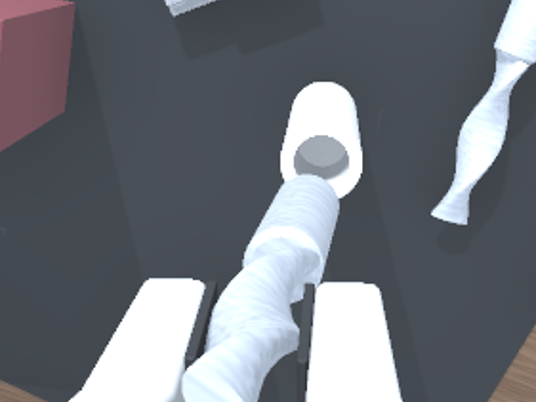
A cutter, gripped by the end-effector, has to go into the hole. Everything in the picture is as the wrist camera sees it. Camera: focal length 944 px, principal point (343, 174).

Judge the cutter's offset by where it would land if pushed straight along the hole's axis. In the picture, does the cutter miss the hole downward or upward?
It misses downward in the picture.
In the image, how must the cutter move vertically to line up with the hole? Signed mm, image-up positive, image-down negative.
+2 mm
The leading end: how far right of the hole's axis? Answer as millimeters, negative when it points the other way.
-2
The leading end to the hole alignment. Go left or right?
right
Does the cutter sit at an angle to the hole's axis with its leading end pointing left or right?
right
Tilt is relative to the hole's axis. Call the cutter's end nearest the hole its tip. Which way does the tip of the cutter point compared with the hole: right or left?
Right
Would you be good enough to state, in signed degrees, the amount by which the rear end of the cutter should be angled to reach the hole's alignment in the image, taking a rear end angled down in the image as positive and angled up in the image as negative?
+2°
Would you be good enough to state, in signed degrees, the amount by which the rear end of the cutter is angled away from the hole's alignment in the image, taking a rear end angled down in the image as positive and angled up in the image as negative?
-2°
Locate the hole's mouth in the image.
(321, 162)
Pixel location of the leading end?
(307, 204)
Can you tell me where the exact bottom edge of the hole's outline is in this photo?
(321, 189)
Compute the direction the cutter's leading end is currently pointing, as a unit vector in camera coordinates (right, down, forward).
[0.06, -0.21, 0.98]
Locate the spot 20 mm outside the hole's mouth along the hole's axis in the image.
(320, 184)
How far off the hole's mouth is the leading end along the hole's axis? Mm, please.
Unclear from nearly end-on: roughly 25 to 48 mm. A look from the side would settle it.
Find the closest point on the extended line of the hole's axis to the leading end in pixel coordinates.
(319, 196)
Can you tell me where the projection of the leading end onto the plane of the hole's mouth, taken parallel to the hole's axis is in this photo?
(311, 168)
